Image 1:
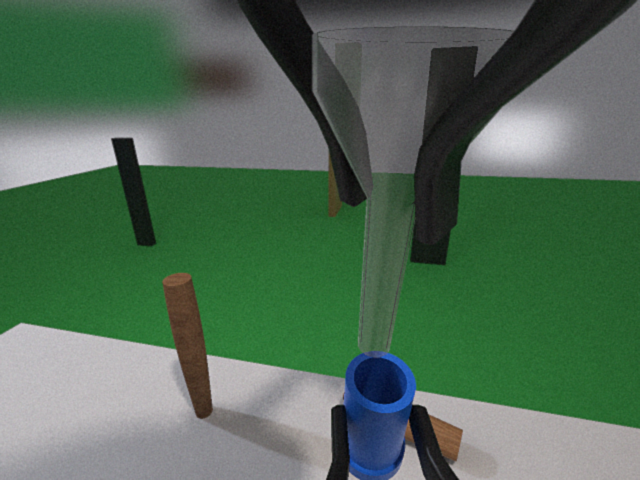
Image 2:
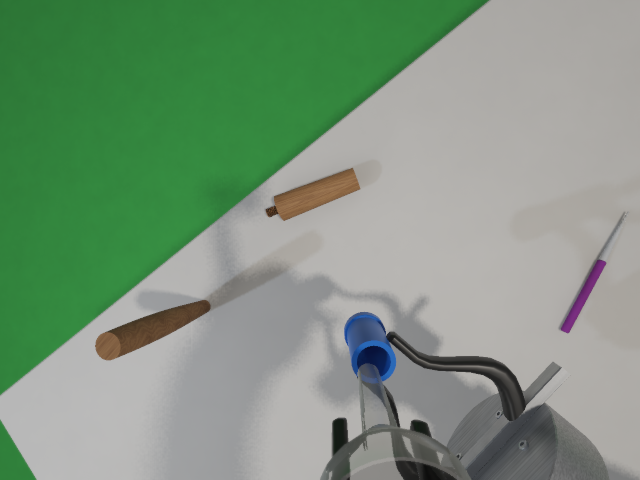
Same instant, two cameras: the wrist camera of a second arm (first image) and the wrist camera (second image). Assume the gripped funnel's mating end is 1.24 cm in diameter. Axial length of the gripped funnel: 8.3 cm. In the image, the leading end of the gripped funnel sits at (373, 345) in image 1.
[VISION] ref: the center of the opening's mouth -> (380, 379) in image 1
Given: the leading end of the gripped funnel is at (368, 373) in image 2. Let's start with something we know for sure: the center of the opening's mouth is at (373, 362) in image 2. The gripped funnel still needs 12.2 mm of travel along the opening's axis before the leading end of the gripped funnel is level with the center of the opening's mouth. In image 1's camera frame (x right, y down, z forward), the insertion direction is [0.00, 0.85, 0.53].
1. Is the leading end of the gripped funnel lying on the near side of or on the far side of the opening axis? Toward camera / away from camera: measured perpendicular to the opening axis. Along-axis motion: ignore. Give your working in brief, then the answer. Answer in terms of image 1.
Image 1: tip at (373, 345), opening at (380, 379)
Image 2: tip at (368, 373), opening at (373, 362)
Let g be the gap along the axis, d the offset away from image 1's camera, and s the offset to the right in image 1
s ≈ -3.5 mm
In image 1 it looks 9.3 mm out along the axis: 0.59 g + 0.81 d + 0.02 s = 9.3
In image 2 it looks 4.2 mm out along the axis: 0.45 g - 0.85 d - 0.28 s = 4.2
Solving: g = 12.2 mm, d = 2.7 mm
Answer: far side
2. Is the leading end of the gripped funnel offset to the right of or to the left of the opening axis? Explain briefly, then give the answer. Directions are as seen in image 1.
Tip at (373, 345), opening at (380, 379)
Gap along the axis ≈ 12.2 mm
Pushed straight in, it lands at (370, 369)
Its miss has a component of 10.9 px left
Scale that way ≈ 3.12 px/mm
Offset = 10.9 / 3.12 = 3.5 mm
Answer: left
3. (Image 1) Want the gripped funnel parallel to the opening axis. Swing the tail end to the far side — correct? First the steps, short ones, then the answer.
If it were straight, the gripped funnel would be seen about 41° from end-on
It's seen about 45° from end-on
Its tail end leans 45 - 41 = 4° to the far side, so its tip points to the near side
Answer: no
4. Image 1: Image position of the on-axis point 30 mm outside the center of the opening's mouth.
(390, 311)
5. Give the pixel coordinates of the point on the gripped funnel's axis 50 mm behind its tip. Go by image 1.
(393, 194)
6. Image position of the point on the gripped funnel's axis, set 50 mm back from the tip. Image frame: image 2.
(382, 444)
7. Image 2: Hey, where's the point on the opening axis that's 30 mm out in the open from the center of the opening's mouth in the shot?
(384, 395)
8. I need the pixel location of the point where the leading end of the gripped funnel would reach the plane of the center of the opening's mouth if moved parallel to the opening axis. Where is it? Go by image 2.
(365, 361)
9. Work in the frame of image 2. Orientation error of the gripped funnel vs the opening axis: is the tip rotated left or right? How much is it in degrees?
right, 1 degree
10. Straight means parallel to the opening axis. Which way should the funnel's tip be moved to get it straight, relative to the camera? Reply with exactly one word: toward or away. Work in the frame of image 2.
toward
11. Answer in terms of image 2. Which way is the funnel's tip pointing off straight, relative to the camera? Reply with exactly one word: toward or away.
away
